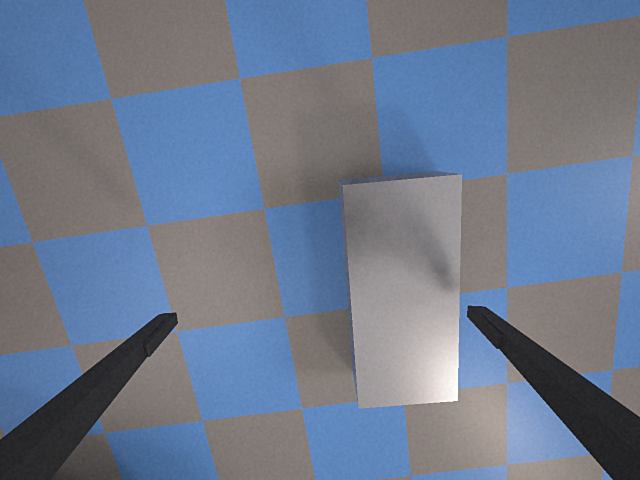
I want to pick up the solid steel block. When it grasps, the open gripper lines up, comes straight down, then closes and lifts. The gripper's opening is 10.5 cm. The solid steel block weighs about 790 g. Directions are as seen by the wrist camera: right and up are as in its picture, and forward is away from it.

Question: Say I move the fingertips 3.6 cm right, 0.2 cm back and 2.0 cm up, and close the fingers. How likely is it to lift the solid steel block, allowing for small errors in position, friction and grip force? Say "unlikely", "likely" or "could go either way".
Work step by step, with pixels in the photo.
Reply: Open fingertips: (276, 262) and (570, 255)
Their height above the table: 3.3 cm
Way in: clear.
Between the pads: nothing. They close 0.8 cm short of it.
Answer: unlikely
